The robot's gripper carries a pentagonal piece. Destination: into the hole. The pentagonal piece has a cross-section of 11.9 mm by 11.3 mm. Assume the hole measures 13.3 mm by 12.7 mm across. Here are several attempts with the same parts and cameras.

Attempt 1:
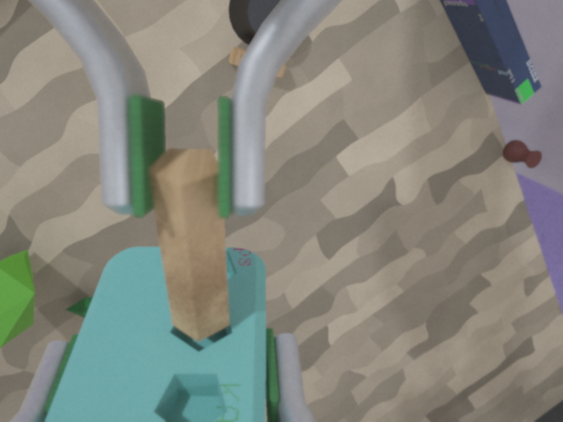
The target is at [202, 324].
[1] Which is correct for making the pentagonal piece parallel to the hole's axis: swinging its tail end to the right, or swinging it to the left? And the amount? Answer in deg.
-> 0°
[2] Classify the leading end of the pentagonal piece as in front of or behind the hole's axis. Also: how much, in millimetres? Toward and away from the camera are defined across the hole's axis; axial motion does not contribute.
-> 0.1 mm behind
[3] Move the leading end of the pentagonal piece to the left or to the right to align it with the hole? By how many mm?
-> 0.1 mm left
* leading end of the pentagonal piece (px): [202, 317]
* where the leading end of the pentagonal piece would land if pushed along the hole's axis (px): [202, 323]
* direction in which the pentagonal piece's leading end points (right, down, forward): [-0.02, 0.80, 0.60]

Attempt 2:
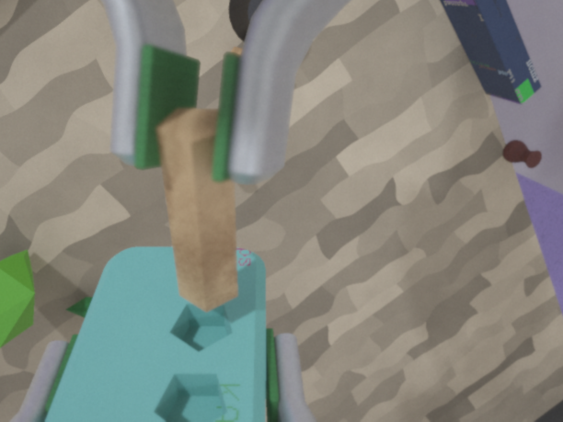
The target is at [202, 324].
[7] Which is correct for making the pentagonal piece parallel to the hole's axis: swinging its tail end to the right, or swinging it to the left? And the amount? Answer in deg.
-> 0°
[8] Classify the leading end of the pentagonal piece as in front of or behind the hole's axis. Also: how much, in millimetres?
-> 1.8 mm behind
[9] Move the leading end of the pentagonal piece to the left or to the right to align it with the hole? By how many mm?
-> 2.2 mm left
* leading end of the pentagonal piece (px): [209, 288]
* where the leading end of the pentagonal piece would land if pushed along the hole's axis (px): [211, 316]
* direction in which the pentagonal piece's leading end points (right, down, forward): [-0.02, 0.80, 0.60]

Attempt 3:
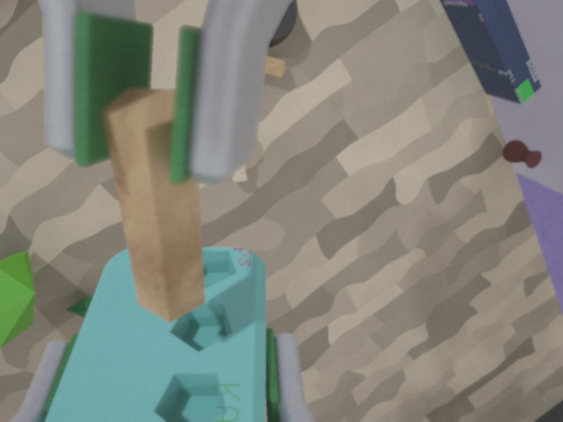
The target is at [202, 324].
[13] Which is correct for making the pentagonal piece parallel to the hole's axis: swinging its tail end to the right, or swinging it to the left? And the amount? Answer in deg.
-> 1° left
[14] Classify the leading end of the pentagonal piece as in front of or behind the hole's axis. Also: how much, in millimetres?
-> 5.5 mm in front
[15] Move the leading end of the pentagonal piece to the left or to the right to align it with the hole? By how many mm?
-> 4.9 mm right
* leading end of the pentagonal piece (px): [172, 295]
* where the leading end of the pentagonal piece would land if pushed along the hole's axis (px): [181, 349]
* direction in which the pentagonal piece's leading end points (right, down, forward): [-0.05, 0.79, 0.62]

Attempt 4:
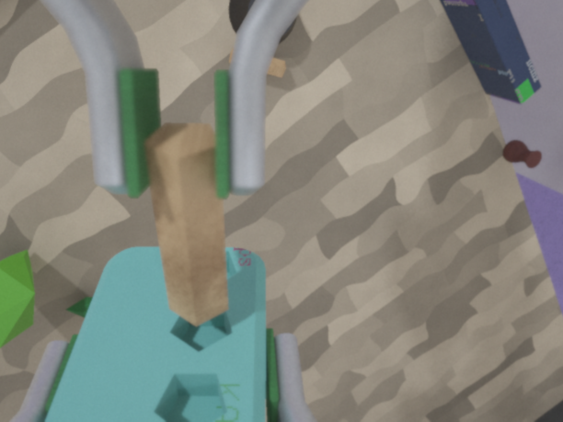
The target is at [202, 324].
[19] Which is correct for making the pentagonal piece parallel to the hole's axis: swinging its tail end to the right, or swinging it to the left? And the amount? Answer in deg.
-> 0°
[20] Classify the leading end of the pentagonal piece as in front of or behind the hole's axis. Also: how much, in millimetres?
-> 0.0 mm
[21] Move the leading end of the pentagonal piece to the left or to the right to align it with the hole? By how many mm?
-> 0.0 mm
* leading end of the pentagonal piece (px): [200, 301]
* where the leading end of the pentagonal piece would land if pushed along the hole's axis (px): [202, 324]
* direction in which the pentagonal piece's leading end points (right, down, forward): [-0.02, 0.80, 0.60]

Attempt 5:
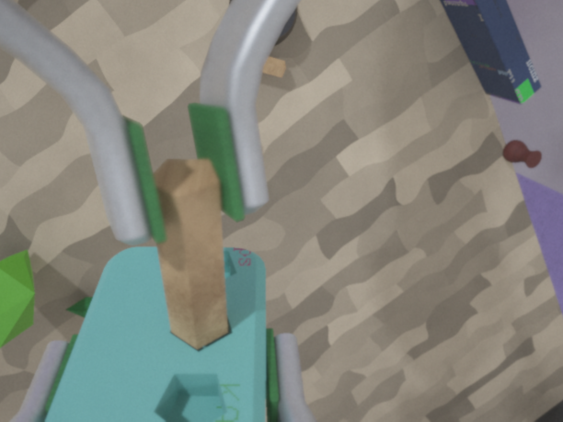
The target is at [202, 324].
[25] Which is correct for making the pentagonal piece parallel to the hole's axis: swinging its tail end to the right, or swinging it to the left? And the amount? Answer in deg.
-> 0°
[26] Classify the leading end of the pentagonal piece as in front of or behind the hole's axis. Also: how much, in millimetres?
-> 0.2 mm in front
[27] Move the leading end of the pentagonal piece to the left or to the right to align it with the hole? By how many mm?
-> 0.4 mm right
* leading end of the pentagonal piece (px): [200, 324]
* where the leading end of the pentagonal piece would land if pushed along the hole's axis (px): [200, 325]
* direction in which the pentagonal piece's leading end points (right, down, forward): [-0.02, 0.80, 0.59]

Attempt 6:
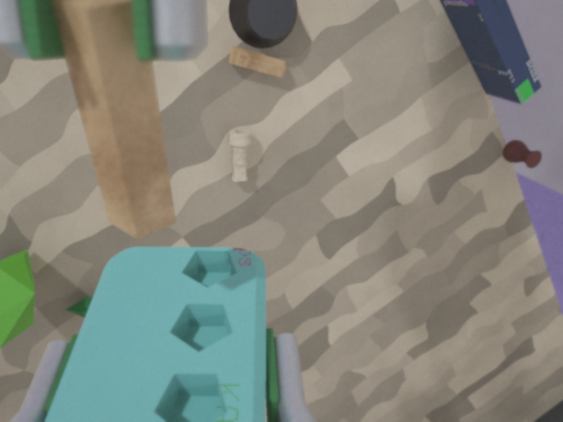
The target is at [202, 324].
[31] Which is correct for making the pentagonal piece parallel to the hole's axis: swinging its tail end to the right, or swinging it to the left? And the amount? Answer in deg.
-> 1° right
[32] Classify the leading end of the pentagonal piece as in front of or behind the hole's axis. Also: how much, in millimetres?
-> 3.6 mm behind
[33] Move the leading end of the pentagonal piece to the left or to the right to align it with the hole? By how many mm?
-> 8.1 mm right
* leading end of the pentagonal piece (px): [144, 215]
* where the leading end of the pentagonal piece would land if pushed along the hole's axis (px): [162, 318]
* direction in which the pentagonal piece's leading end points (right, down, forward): [-0.02, 0.77, 0.63]

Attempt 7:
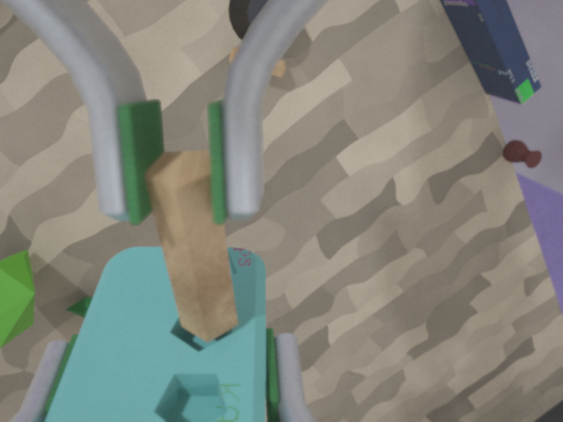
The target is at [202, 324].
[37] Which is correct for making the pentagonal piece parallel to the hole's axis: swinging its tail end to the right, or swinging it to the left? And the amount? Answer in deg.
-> 4° right
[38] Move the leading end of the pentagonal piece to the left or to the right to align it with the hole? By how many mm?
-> 1.9 mm left
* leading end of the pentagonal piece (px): [210, 318]
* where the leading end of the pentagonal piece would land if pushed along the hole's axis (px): [211, 323]
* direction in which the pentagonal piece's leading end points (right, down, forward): [0.05, 0.80, 0.60]

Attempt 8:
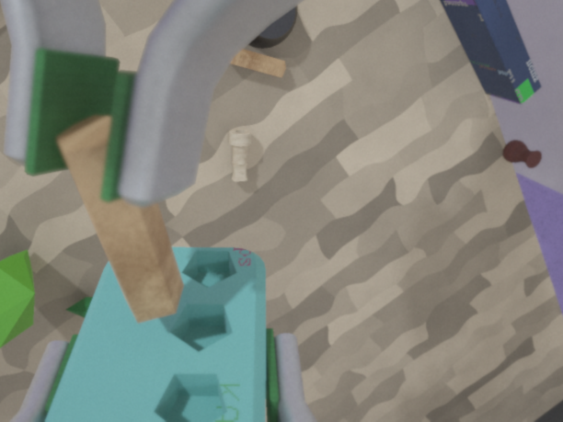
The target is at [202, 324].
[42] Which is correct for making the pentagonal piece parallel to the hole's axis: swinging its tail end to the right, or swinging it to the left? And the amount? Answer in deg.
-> 7° right
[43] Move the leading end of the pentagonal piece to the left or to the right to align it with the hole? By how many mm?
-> 8.7 mm right
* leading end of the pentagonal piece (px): [155, 299]
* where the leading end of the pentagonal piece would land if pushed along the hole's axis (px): [160, 327]
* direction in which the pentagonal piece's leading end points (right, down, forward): [0.11, 0.80, 0.59]
